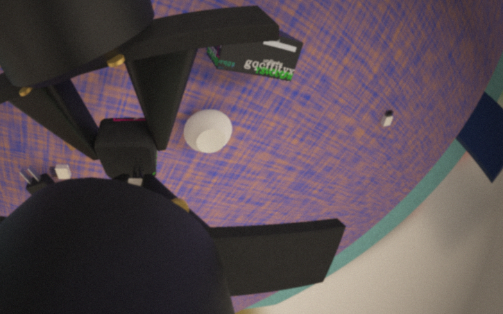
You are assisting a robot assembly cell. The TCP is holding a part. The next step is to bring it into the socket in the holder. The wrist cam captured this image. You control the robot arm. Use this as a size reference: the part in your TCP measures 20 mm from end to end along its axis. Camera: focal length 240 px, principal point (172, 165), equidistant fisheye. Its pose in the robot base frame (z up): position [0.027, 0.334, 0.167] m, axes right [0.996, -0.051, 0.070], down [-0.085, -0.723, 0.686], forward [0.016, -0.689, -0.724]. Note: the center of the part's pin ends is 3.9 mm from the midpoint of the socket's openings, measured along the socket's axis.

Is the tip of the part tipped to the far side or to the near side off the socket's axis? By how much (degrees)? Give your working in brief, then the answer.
If it were straight, the part would be seen about 60° from end-on
It's seen about 60° from end-on
Its rear end leans 60 - 60 = 0°
=> 0 degrees
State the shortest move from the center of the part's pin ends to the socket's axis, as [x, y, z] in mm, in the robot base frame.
[0.0, 0.1, 0.0]
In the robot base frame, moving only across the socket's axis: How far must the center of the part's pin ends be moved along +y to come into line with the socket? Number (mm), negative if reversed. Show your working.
Move right ≈ 0.0 mm, along [0.98, -0.21, 0.03]
Move to the far side ≈ -0.1 mm, along [-0.19, -0.94, -0.27]
y: 0.0 × -0.21 + -0.1 × -0.94 = 0.1 mm
=> 0.1
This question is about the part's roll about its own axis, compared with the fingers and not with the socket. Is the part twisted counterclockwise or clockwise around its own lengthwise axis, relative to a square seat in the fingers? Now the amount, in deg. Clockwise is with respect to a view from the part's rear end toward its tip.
0 degrees
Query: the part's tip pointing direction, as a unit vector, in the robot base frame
[0.08, 0.25, -0.96]
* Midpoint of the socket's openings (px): (139, 164)
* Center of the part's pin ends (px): (138, 172)
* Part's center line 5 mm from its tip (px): (137, 181)
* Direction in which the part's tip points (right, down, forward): [0.00, -0.85, 0.52]
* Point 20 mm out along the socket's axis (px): (136, 203)
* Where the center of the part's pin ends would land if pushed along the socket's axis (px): (139, 165)
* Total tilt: 0 degrees
